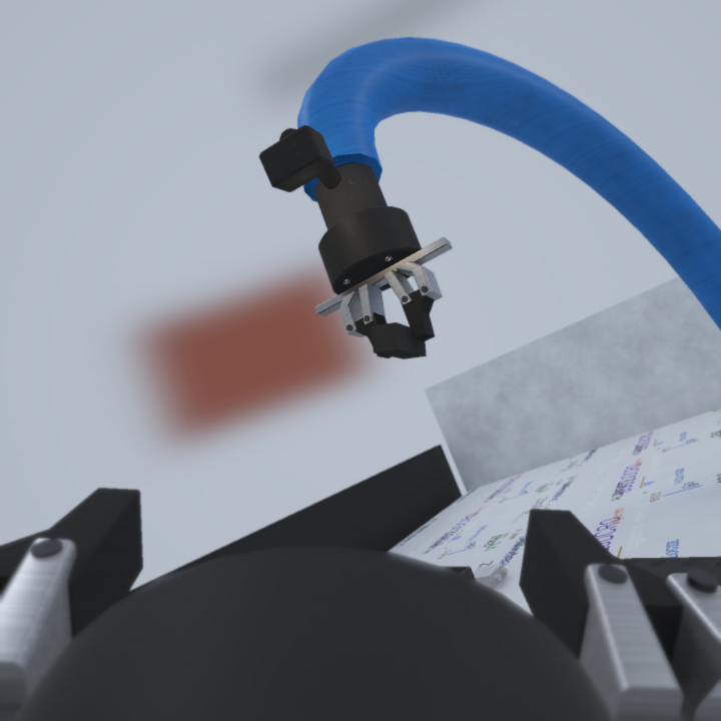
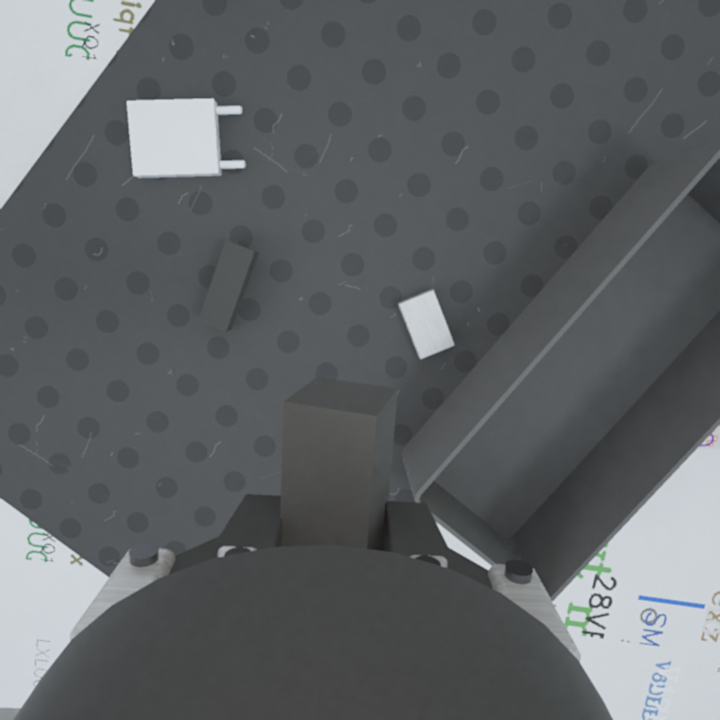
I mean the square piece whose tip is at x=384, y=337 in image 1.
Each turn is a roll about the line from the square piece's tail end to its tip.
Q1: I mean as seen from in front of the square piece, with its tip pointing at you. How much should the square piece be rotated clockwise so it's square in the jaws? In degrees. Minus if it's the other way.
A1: -17
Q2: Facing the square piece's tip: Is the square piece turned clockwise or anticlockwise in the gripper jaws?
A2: clockwise
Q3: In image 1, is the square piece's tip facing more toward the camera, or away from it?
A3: toward
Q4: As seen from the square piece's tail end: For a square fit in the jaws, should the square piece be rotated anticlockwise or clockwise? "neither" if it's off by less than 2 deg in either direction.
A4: clockwise
